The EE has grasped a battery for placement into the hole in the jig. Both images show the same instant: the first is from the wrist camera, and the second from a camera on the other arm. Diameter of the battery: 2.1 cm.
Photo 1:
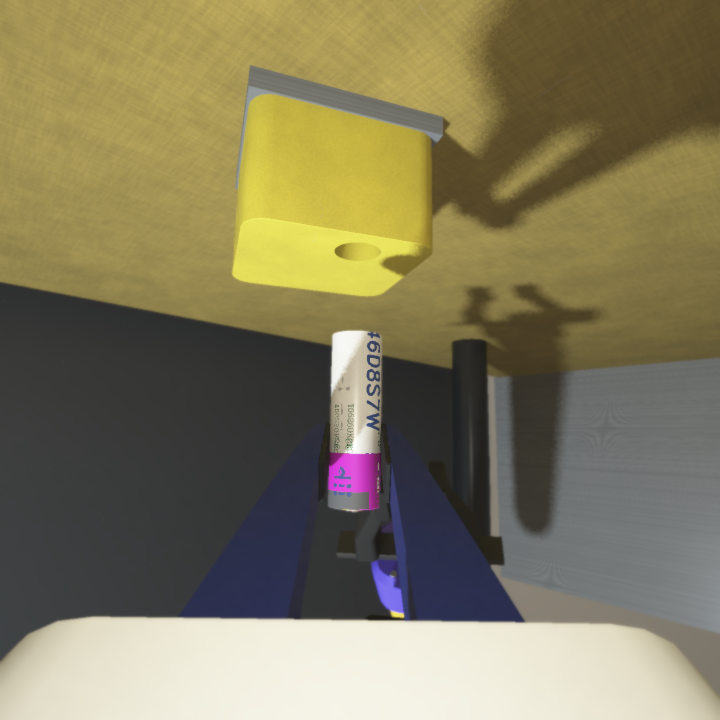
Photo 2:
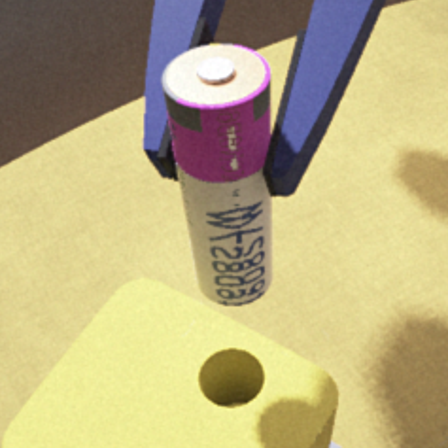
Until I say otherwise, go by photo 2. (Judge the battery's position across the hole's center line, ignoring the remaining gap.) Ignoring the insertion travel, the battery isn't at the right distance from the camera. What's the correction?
Bring it closer to the camera.

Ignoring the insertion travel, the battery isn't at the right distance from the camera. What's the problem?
It's too far from the camera.

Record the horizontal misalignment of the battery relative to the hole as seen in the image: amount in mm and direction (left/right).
4.2 mm right

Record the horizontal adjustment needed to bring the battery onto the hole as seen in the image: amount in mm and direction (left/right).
4.2 mm left

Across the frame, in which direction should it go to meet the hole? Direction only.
left
